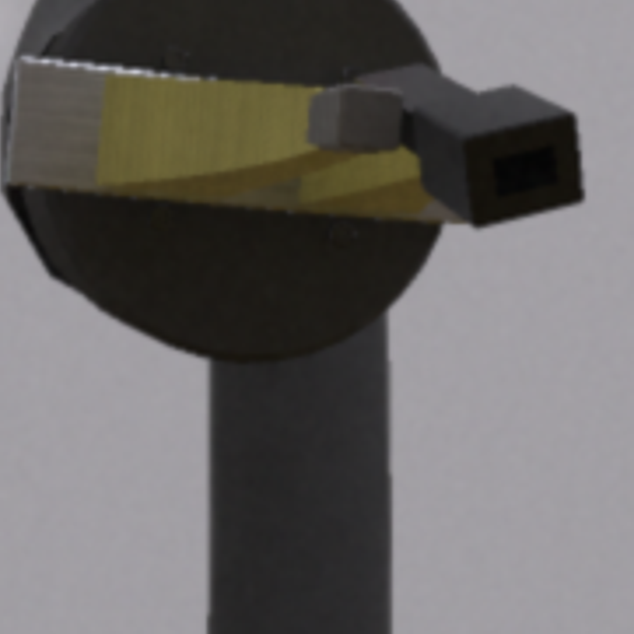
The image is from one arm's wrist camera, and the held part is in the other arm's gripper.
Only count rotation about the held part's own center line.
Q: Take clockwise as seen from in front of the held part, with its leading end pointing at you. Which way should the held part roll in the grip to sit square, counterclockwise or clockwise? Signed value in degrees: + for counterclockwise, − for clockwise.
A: -17

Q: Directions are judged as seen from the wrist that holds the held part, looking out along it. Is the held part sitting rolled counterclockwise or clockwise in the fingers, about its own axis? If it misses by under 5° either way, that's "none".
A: clockwise
